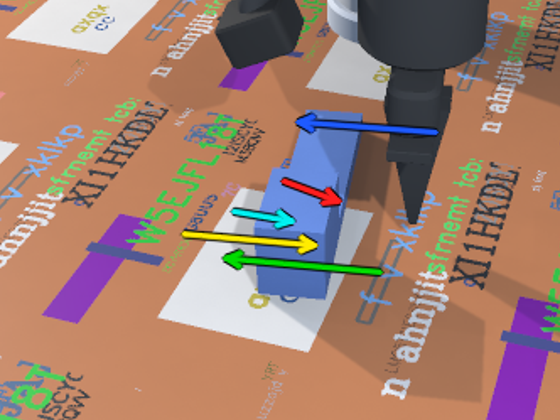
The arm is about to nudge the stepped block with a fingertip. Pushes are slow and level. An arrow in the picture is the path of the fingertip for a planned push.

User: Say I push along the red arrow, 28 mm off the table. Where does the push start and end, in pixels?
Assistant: From [284, 181] to [338, 201]

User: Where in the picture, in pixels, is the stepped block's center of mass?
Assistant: [308, 207]

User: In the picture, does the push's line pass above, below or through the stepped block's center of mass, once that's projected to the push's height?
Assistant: Through it

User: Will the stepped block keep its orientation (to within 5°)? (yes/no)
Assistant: yes
